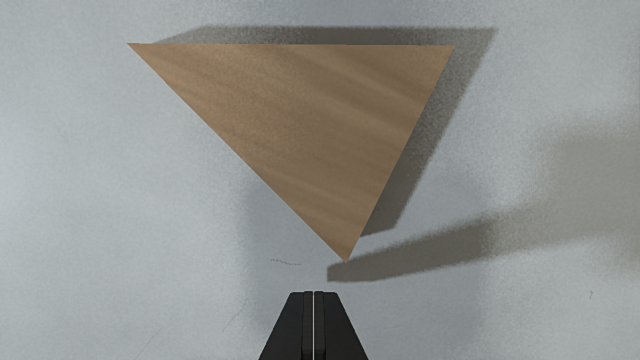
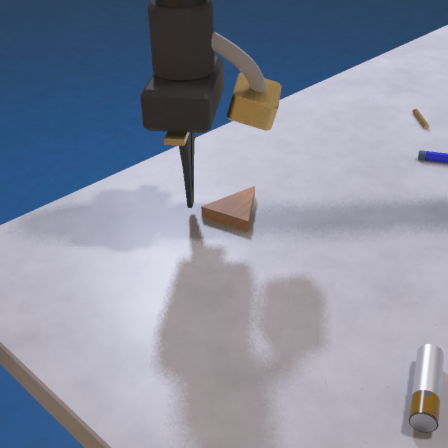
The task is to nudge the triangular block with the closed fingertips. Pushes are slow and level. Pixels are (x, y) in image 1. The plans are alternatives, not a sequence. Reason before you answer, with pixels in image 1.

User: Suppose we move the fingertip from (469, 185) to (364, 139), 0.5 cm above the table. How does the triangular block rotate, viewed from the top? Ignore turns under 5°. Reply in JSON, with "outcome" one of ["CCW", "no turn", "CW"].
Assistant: Center of mass: (311, 120)
Looking along the push, its line passes 0.1 cm right of the center of mass.
That leaves almost no lever to turn it.
Answer: {"outcome": "no turn"}

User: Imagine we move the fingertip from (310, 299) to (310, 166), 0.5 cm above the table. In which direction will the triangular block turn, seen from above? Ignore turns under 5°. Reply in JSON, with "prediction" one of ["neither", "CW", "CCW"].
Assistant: Center of mass: (311, 120)
The line of the push goes through the center of mass.
The fingertip meets that side 47° from head-on, so it slides along it, and the force ends up right of the center of mass.
That turns it counterclockwise.
Answer: {"prediction": "CCW"}

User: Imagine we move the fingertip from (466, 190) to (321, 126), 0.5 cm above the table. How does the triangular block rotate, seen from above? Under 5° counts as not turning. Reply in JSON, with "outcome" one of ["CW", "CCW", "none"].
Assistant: Center of mass: (311, 120)
Looking along the push, its line passes 0.1 cm left of the center of mass.
That leaves almost no lever to turn it.
Answer: {"outcome": "none"}

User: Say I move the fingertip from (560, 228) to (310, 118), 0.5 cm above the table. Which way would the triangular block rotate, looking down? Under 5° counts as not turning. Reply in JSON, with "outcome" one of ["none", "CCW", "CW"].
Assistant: Center of mass: (311, 120)
The line of the push goes through the center of mass.
That leaves almost no lever to turn it.
Answer: {"outcome": "none"}
